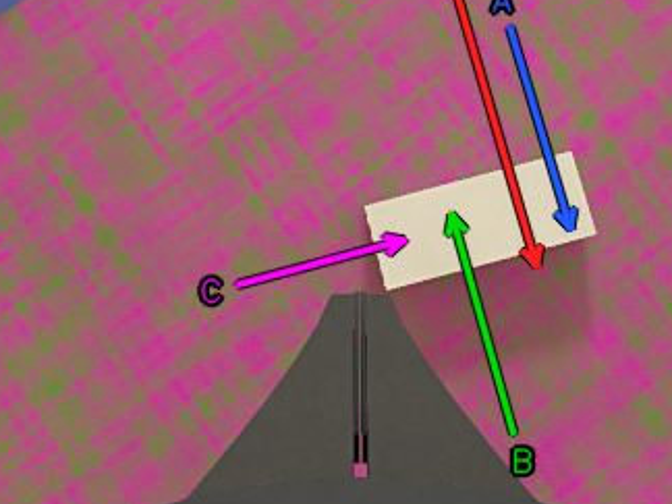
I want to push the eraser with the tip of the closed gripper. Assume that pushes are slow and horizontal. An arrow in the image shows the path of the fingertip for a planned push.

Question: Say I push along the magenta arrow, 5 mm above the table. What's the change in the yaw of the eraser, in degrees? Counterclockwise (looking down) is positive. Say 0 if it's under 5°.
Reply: 0
